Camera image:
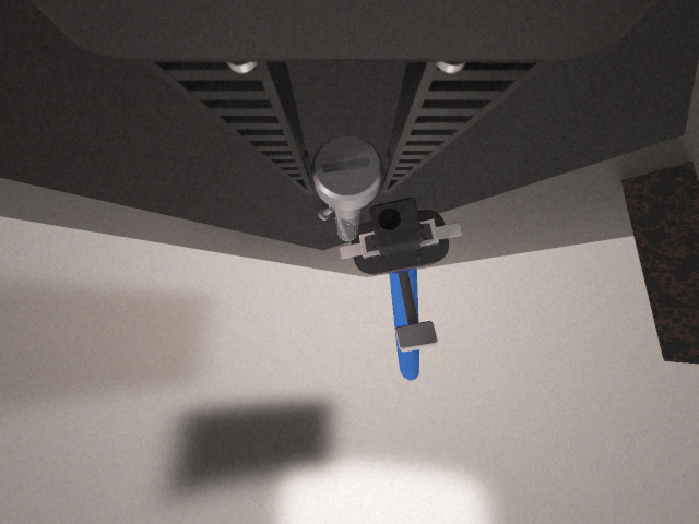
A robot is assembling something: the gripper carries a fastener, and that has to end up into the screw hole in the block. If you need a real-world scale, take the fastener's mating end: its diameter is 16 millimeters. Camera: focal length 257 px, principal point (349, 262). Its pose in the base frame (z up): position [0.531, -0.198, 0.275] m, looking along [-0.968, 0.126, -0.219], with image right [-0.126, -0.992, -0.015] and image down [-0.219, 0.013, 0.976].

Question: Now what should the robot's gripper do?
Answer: Swing the fastener's tail end 12° to the left and 6° toward the bottom of the picture, pivoting on its leading end. Move the fastener 32.2 mm to the right and 8.7 mm toward the top of the picture. Then push it straight in.
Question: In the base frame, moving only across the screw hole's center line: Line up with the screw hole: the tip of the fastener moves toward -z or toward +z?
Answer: -z
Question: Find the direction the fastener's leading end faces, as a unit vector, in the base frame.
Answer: [-0.99, 0.13, -0.04]
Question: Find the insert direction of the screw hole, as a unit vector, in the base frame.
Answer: [-0.99, -0.07, -0.14]
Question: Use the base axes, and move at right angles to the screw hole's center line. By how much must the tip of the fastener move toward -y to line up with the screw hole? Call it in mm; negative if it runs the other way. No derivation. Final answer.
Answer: 32.2
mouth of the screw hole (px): (389, 219)
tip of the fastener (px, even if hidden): (347, 231)
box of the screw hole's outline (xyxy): [378, 208, 400, 230]
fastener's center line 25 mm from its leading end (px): (347, 220)
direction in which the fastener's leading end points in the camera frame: [-0.01, 0.18, 0.98]
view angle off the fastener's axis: 17°
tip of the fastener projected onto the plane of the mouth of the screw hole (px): (348, 232)
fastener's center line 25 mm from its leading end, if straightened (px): (339, 224)
